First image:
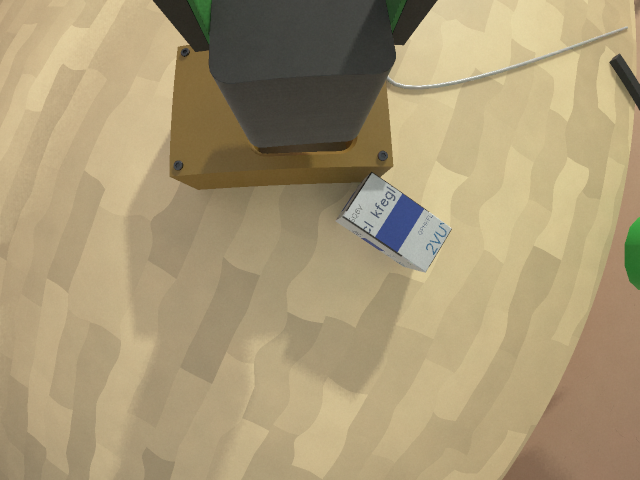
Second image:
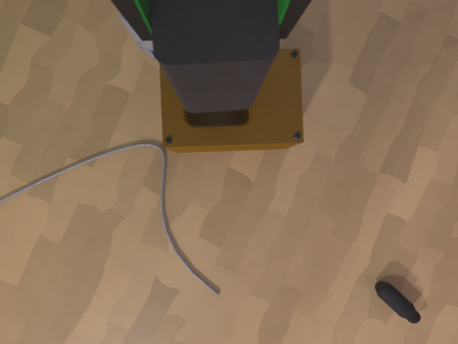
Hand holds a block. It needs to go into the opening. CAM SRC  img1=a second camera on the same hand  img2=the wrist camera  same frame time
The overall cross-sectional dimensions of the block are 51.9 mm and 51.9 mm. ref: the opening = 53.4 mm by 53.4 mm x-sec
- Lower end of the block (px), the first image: [300, 92]
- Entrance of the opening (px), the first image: [301, 103]
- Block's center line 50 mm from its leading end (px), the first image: [299, 34]
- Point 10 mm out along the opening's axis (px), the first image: [301, 96]
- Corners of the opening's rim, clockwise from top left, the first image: [252, 63], [348, 59], [354, 150], [251, 153]
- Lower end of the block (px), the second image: [216, 75]
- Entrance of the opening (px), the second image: [217, 92]
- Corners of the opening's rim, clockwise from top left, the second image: [183, 61], [247, 60], [249, 123], [186, 125]
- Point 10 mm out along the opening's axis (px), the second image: [216, 87]
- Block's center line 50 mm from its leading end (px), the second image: [214, 30]
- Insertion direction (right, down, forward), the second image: [-0.04, 0.00, 1.00]
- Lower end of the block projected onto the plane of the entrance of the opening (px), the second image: [217, 88]
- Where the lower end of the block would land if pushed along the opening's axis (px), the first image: [301, 109]

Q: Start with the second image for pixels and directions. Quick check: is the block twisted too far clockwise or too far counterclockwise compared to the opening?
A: counterclockwise

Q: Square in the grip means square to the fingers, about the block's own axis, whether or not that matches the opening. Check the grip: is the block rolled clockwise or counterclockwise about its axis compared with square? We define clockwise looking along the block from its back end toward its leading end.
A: Counterclockwise

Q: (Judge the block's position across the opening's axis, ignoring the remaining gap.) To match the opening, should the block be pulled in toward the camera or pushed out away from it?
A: Pulled in

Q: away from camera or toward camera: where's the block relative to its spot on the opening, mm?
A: away from camera, 3.4 mm
